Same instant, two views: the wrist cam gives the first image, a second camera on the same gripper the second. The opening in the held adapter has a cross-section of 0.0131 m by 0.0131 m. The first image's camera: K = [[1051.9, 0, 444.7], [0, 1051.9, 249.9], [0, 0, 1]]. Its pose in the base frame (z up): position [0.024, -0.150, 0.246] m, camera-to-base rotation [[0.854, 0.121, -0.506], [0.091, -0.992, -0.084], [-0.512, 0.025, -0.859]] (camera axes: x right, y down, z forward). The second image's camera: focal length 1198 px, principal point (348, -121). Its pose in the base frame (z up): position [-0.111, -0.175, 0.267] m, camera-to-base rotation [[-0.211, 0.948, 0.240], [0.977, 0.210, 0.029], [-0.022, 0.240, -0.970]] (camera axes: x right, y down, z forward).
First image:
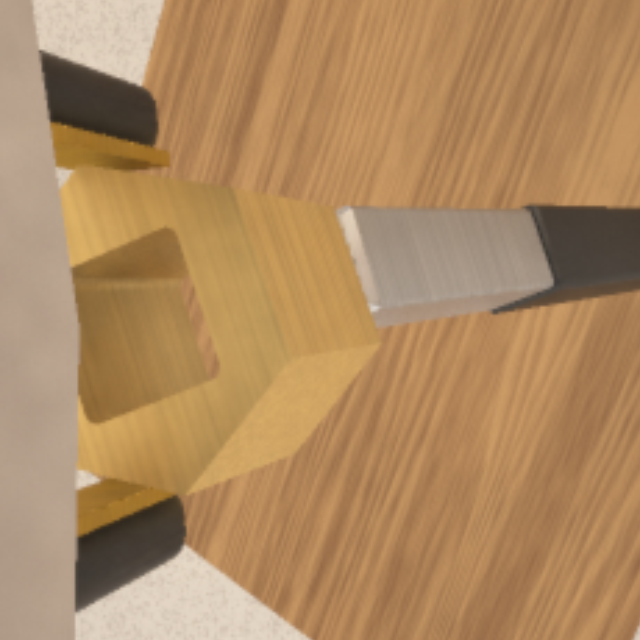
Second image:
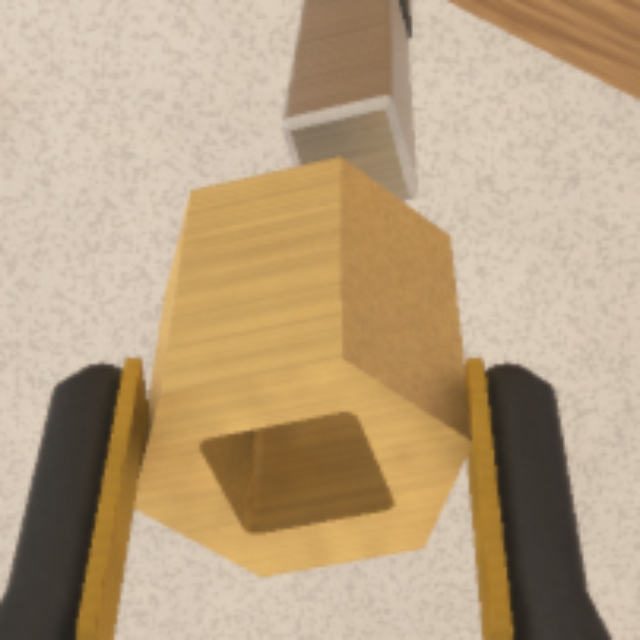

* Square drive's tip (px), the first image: (319, 274)
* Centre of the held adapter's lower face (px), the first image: (250, 317)
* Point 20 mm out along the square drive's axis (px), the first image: (196, 283)
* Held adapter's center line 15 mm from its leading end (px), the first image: (175, 323)
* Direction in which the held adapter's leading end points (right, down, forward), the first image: [0.27, 0.03, 0.96]
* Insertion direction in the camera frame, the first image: [0.51, -0.03, 0.86]
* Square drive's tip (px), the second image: (350, 163)
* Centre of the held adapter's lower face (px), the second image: (305, 264)
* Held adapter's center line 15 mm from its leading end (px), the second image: (301, 398)
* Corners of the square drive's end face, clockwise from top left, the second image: (289, 130), (385, 108), (409, 195), (315, 217)
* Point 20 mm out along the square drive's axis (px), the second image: (345, 264)
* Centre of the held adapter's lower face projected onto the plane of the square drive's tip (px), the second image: (313, 185)
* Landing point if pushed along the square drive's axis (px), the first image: (341, 306)

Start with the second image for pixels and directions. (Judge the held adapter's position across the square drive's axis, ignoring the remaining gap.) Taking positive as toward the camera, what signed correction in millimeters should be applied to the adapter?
+3.0 mm

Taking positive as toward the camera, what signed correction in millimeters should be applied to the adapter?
+3.0 mm

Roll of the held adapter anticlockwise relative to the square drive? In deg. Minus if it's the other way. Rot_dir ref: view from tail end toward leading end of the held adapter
1.4

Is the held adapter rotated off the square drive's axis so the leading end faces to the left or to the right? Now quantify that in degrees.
2.8° left

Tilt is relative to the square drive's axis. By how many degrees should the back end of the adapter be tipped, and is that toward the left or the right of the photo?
2.8°, toward the left.

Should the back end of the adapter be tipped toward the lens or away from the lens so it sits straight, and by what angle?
Toward the lens, 15.4°

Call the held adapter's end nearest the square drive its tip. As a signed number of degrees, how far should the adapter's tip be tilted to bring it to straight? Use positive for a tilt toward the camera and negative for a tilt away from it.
-15.4°

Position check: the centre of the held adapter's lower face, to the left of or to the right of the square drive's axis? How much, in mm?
3.8 mm left

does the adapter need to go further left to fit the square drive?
no

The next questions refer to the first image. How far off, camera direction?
2.7 mm too close to the camera.
